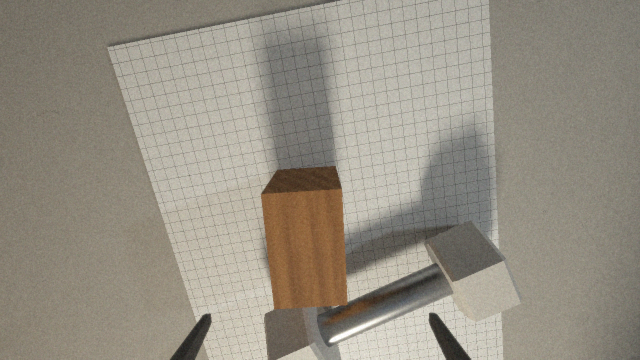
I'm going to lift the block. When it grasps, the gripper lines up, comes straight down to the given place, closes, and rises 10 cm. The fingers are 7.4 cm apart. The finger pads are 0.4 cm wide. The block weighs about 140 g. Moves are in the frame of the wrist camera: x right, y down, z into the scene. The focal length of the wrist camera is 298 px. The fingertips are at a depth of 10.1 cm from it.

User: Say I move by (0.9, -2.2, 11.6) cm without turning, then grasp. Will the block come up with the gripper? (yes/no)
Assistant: no

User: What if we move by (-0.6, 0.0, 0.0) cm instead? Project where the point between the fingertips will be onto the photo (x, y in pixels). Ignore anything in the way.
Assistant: (301, 317)

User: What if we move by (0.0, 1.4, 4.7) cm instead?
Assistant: (320, 302)

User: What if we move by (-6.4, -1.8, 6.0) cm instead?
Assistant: (202, 233)

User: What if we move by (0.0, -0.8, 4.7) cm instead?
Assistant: (320, 256)

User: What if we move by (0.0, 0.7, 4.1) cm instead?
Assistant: (320, 291)

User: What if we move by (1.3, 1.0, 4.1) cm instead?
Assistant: (346, 297)

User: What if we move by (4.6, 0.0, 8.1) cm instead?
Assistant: (395, 256)
